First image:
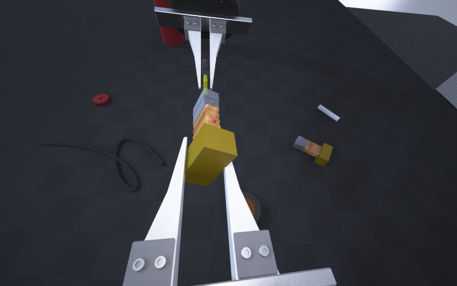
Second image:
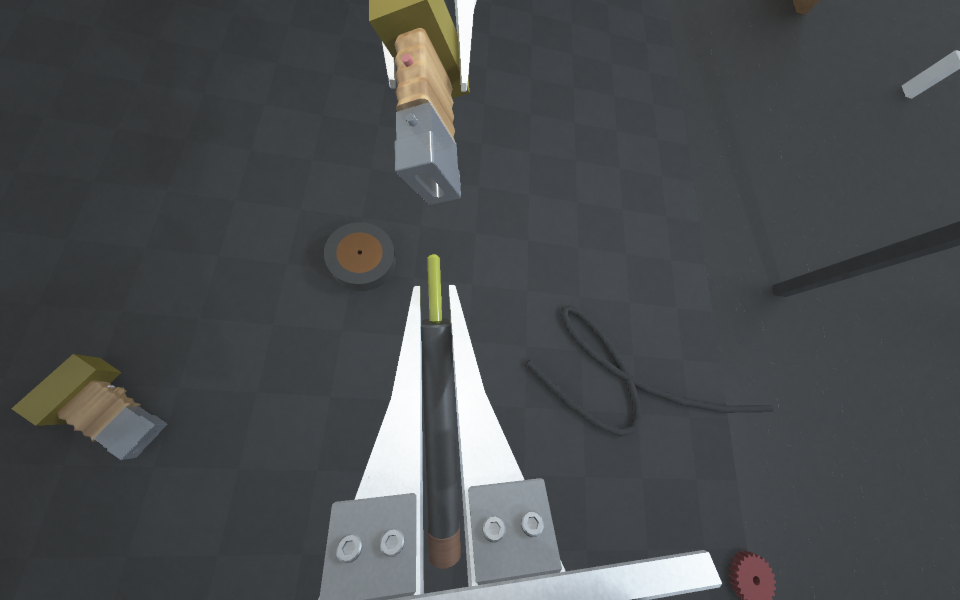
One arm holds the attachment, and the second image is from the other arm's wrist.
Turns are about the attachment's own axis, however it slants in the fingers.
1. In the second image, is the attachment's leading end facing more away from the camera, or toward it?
Toward
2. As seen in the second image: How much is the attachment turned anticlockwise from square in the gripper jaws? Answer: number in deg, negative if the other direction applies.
24.2
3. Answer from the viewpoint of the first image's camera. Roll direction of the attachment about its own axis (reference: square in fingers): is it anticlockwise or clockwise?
Clockwise
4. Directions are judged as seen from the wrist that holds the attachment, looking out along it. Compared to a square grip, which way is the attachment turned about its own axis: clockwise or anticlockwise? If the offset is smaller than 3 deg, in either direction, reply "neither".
Clockwise
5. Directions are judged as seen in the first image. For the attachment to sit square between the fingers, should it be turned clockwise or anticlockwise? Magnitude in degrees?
24.2 deg anticlockwise
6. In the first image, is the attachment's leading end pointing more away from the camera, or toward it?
Away
